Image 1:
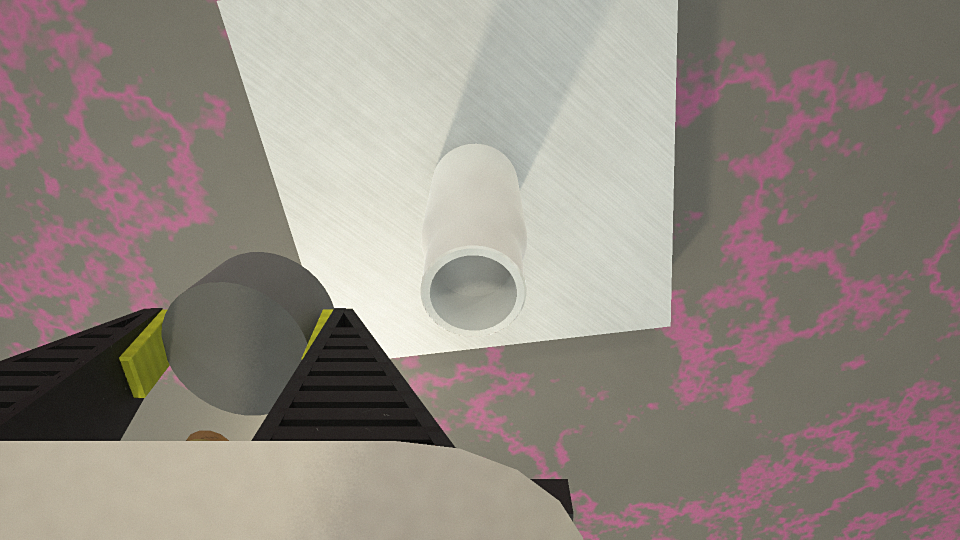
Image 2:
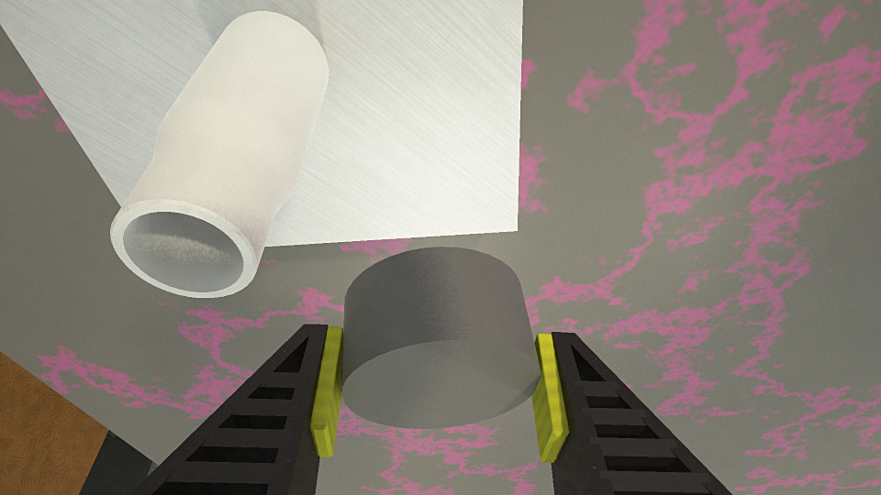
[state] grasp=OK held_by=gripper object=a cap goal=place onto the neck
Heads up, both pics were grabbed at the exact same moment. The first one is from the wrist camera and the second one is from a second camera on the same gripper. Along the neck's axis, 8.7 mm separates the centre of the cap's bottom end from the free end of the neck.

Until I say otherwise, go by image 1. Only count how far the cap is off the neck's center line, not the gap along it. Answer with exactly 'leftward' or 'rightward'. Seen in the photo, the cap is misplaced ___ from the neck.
leftward

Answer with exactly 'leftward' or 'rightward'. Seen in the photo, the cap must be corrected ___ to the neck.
rightward

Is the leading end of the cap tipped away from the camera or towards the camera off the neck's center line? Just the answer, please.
Away

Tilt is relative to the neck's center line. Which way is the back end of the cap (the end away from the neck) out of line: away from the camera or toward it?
Toward it

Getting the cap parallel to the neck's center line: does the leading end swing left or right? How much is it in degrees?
Left, 7°

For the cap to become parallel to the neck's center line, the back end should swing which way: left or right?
Right
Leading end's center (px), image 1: [270, 314]
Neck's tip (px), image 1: [473, 294]
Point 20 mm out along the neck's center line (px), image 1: [472, 345]
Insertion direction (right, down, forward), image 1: [0.00, -0.48, 0.88]
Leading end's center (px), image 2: [433, 302]
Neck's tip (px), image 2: [184, 255]
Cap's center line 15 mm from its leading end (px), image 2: [442, 386]
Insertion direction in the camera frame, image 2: [0.00, -0.71, 0.71]
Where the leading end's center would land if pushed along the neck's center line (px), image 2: [434, 264]
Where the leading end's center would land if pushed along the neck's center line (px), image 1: [282, 294]

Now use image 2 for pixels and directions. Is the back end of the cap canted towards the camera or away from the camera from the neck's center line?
Away

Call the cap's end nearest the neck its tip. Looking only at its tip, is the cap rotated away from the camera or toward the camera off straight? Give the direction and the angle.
Toward the camera, 4°
